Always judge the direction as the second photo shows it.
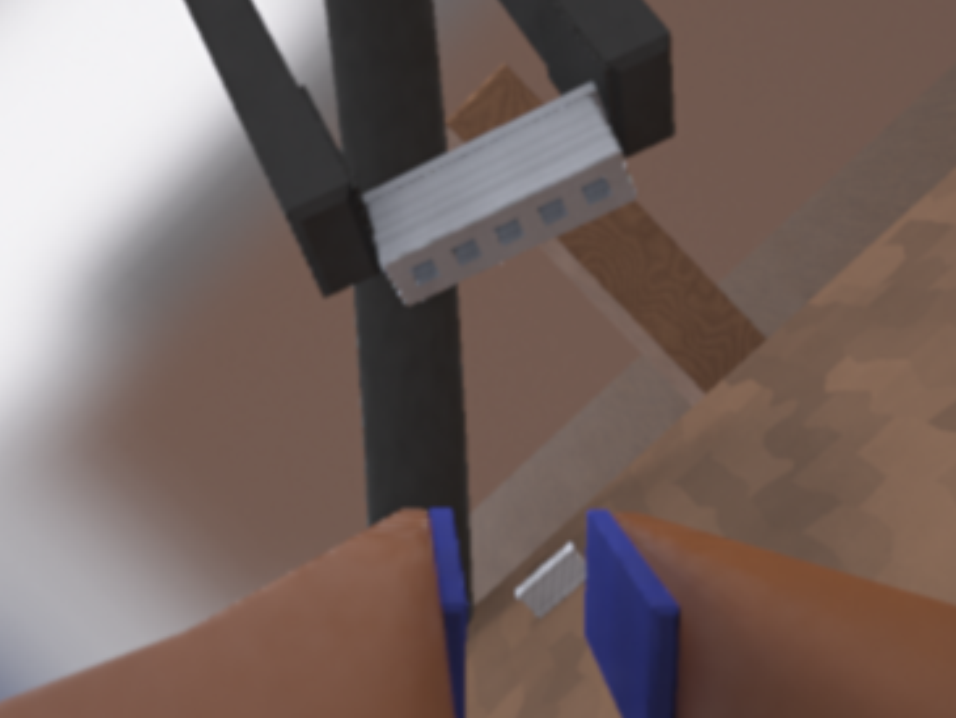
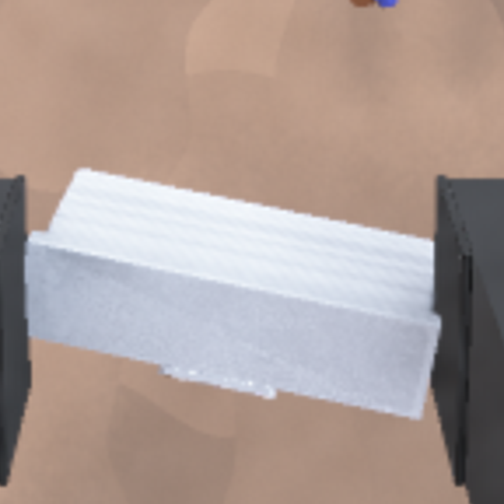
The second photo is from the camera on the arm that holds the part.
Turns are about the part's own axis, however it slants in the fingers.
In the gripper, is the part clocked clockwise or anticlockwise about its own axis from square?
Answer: clockwise

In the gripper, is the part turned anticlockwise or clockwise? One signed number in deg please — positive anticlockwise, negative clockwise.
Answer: -8
